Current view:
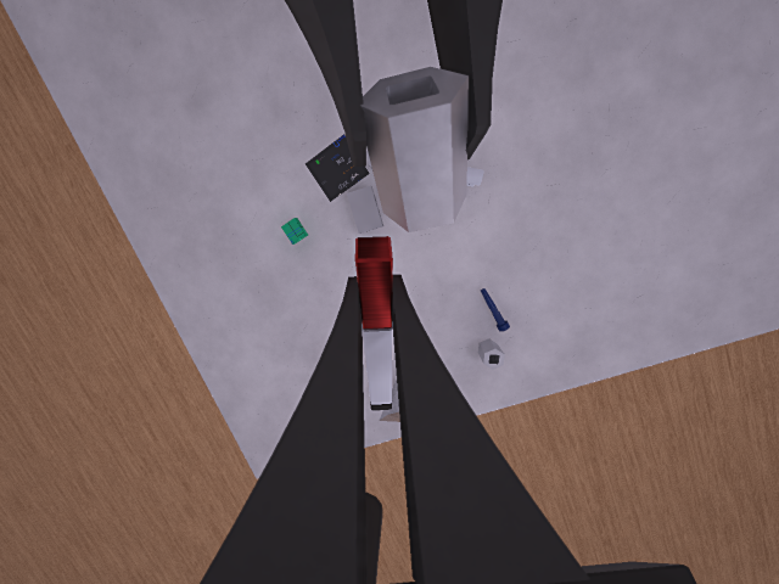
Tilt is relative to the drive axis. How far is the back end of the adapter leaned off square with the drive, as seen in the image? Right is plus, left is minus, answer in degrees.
-10°
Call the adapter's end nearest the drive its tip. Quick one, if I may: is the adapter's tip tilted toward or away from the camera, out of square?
Away
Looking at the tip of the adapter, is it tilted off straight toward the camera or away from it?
Away
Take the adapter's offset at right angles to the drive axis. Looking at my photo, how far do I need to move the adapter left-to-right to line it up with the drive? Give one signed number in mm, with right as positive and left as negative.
-17.5 mm
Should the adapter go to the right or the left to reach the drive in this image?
The left
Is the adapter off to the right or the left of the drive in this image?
The right
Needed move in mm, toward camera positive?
17.0 mm
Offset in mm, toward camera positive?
-17.0 mm
